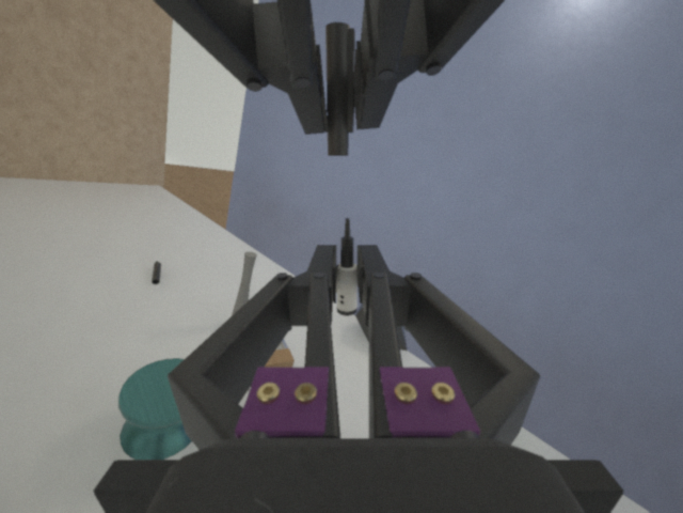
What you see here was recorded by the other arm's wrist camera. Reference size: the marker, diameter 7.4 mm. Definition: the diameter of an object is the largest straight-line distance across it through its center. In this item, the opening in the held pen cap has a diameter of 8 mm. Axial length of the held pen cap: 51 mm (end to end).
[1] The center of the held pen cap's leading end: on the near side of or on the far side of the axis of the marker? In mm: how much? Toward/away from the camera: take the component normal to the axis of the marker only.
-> Unclear from this view: somewhere between 0 mm and 11 mm to the far side. A closer look or another angle would help.
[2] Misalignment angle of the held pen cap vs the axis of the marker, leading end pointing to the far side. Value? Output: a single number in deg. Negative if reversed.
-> 2
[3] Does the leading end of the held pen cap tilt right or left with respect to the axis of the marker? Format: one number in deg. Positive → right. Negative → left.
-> 0
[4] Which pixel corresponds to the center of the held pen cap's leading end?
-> x=338, y=155
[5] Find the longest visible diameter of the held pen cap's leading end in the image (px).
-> 21
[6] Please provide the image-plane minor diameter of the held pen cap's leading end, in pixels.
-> 1
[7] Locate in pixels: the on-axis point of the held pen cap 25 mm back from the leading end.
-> x=337, y=97
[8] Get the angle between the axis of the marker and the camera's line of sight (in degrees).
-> 78
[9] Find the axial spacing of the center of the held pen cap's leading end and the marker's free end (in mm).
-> 30
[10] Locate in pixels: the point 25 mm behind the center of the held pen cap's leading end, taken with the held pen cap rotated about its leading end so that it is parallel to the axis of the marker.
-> x=337, y=97
